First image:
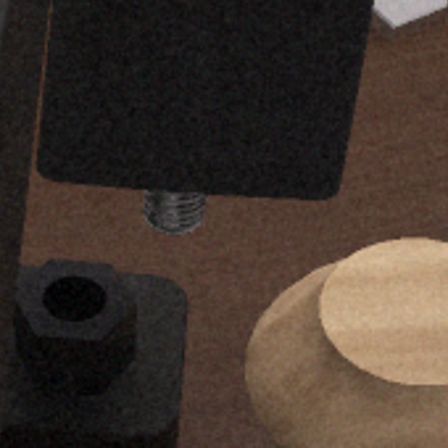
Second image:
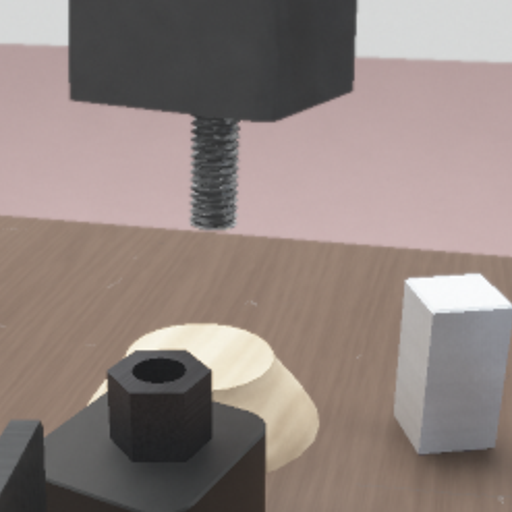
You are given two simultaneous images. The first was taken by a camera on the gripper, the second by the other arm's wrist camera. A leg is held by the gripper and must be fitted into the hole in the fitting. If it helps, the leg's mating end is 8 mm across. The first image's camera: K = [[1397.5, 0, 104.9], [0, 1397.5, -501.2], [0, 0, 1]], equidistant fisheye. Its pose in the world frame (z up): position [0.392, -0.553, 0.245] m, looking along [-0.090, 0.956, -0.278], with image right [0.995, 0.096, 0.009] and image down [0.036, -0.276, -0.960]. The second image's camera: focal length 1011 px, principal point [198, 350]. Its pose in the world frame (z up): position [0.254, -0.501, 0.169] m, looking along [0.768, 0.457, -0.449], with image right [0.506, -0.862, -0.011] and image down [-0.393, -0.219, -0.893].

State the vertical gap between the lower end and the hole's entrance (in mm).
21.6 mm
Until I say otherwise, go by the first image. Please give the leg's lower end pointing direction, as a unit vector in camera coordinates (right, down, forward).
[-0.07, 0.96, 0.28]
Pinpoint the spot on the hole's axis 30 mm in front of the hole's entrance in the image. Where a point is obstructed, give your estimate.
[73, 147]
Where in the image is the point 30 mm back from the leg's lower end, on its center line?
[197, 37]
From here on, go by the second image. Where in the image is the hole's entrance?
[159, 370]
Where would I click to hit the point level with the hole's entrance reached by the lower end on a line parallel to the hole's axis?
[213, 343]
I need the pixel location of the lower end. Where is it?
[213, 224]
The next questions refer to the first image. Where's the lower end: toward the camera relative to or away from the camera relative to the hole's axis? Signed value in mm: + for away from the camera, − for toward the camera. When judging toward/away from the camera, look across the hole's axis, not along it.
-3.8
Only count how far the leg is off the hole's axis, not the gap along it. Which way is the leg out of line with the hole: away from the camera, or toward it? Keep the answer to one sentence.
It is out of line toward the camera.
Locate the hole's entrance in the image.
[74, 298]
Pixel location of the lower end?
[172, 215]
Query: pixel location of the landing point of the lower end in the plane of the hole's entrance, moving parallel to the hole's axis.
[166, 320]
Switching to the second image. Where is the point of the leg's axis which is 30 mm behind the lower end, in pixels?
[217, 32]
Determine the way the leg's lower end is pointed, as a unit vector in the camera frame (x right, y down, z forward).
[-0.02, 0.92, 0.40]
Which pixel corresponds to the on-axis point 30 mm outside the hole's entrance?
[153, 194]
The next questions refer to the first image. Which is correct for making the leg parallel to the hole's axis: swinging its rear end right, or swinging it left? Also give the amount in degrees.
Left, 3.5°
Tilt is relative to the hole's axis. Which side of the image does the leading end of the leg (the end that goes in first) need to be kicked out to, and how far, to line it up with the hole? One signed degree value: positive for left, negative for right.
-3.5°
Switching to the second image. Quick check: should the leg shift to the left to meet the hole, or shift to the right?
It should shift to the left.
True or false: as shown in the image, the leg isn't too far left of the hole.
True
